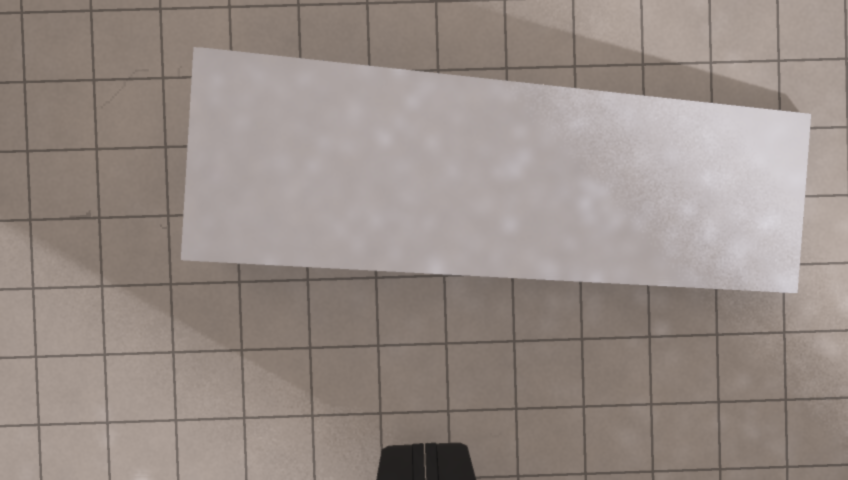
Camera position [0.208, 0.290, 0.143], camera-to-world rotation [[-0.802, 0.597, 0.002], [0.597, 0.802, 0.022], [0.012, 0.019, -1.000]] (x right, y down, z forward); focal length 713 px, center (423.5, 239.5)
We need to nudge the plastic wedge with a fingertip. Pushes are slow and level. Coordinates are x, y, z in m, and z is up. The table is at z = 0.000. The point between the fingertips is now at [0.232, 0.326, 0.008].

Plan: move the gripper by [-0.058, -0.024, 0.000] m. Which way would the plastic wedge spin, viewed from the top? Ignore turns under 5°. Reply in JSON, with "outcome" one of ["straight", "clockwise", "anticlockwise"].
{"outcome": "anticlockwise"}

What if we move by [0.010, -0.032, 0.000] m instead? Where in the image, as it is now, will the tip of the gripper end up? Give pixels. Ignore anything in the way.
[282, 351]

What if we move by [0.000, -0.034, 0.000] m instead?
[317, 311]
